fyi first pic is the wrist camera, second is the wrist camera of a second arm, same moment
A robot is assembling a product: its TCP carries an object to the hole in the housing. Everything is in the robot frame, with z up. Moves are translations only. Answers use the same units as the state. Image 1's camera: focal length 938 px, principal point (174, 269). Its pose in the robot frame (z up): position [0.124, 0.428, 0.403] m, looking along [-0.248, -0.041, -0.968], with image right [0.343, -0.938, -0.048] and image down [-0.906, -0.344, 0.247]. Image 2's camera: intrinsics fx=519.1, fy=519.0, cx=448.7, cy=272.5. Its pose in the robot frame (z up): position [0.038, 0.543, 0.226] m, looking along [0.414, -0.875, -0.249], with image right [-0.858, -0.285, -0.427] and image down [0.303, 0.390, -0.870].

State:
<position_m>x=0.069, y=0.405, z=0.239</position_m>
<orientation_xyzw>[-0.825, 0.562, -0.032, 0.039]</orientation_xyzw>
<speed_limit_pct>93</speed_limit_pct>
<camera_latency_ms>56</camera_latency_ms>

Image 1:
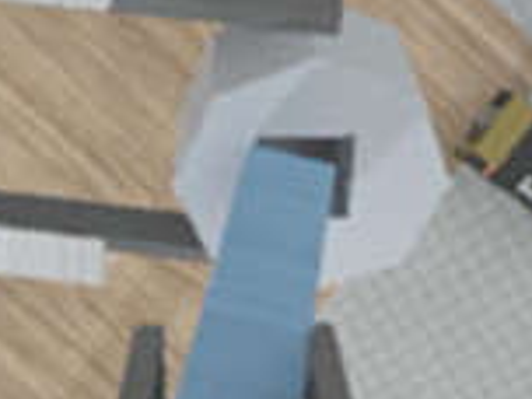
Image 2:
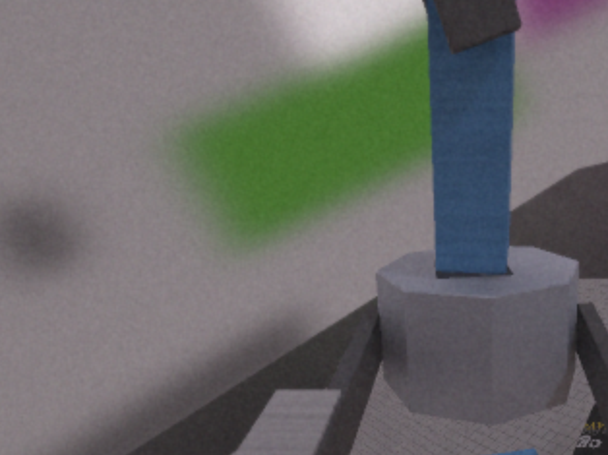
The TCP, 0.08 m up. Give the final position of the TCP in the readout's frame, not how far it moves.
x=0.069, y=0.405, z=0.319

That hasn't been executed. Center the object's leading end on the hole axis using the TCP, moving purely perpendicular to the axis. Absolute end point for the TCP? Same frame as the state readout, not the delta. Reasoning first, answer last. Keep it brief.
Now at x=0.069, y=0.405, z=0.239
Move by x=0.002, y=-0.005, z=0.000
x: 0.069 + 0.002 = 0.071
y: 0.405 - 0.005 = 0.400
z: 0.239 + 0.000 = 0.239
Answer: x=0.071, y=0.400, z=0.239
